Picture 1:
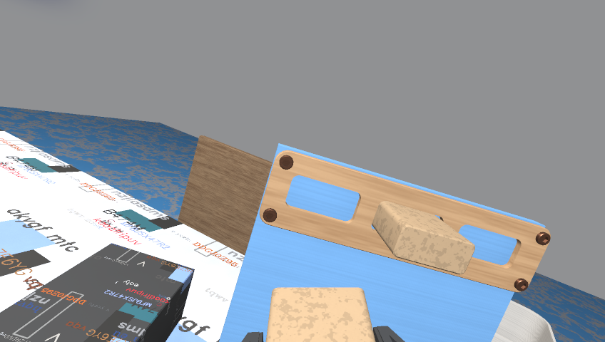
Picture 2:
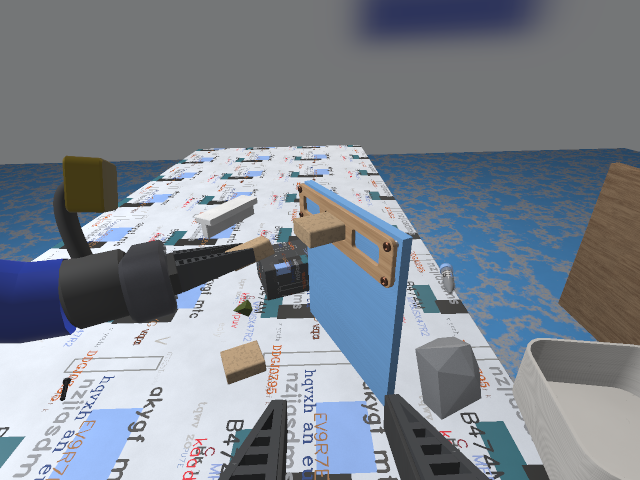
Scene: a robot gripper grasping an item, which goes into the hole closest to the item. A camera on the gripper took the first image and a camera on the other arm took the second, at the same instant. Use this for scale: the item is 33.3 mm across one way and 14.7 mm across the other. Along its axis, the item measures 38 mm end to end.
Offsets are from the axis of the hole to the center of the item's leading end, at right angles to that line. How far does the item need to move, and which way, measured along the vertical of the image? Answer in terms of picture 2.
23.9 mm toward the top
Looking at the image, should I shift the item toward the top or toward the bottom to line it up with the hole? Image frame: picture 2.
Shift it toward the top of the image.
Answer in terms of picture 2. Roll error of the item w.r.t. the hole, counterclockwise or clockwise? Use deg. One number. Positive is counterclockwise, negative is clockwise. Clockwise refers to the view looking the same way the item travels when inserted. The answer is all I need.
+18
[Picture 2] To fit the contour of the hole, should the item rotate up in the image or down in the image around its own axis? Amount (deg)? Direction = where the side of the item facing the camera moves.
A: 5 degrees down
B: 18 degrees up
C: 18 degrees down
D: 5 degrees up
C
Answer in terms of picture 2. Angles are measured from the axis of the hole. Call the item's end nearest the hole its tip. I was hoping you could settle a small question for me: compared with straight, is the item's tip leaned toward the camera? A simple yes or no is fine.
Yes
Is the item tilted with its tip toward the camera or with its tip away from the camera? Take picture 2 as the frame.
It's tilted 5° with its tip toward the camera.
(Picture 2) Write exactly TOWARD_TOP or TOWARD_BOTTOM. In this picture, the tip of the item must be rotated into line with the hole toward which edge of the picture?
TOWARD_BOTTOM
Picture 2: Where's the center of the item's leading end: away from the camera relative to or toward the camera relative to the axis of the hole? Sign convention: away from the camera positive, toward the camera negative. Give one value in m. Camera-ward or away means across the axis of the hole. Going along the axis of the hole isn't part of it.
+0.0110
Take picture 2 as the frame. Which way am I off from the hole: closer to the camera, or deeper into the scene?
Deeper into the scene.
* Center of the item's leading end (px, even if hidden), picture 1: (317, 302)
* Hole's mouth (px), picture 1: (323, 199)
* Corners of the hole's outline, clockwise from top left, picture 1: (293, 173), (362, 193), (351, 225), (283, 206)
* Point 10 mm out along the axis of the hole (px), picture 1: (326, 206)
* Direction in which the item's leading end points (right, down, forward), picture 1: [0.00, -0.39, 0.92]
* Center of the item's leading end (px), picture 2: (268, 244)
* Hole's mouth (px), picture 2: (311, 208)
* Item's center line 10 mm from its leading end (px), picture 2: (258, 248)
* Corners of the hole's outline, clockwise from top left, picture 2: (303, 194), (319, 206), (320, 223), (303, 210)
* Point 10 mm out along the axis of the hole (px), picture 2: (301, 210)
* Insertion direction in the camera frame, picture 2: [0.89, -0.23, 0.40]
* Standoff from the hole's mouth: 0.0463 m
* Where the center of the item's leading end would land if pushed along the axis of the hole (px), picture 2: (312, 233)
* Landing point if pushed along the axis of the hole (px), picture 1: (308, 248)
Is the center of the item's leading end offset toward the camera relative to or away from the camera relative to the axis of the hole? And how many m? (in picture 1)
Away, 0.0226 m
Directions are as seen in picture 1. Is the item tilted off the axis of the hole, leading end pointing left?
No
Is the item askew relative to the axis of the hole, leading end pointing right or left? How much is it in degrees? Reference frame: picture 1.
Right, 6 degrees
